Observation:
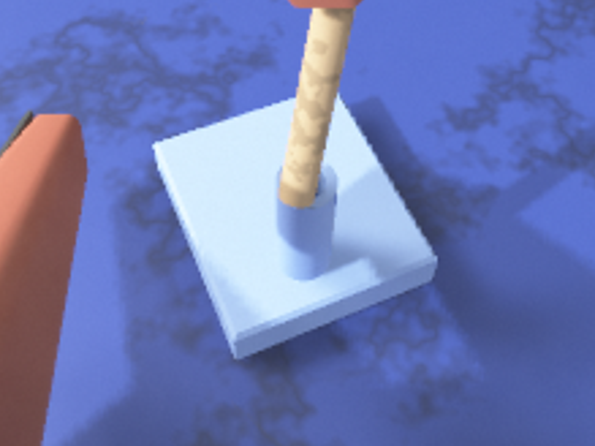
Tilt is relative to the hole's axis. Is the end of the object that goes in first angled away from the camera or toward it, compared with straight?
toward

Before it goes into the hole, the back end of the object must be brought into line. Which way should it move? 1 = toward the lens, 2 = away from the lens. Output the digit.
1

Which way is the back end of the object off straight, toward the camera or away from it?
Away from the camera, by 26°.

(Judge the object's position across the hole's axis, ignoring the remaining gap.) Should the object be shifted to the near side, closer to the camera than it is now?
No

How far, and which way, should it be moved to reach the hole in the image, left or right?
1.6 mm right

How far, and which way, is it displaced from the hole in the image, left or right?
1.6 mm left

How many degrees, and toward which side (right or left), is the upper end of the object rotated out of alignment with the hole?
8° to the right

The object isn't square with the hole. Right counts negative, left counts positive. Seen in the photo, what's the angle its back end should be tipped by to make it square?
8°
